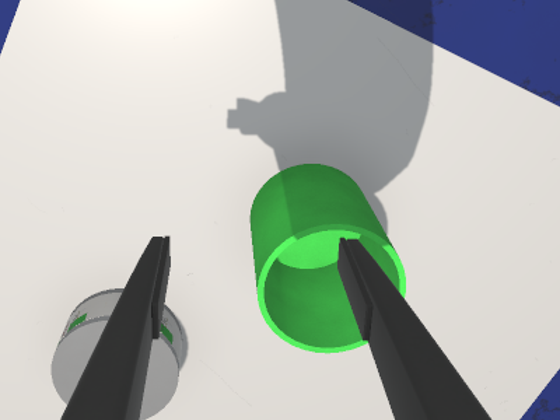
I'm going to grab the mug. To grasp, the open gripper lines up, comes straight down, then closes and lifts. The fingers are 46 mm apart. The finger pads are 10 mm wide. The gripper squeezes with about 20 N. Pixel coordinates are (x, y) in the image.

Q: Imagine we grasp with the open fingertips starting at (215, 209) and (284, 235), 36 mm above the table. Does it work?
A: Yes.
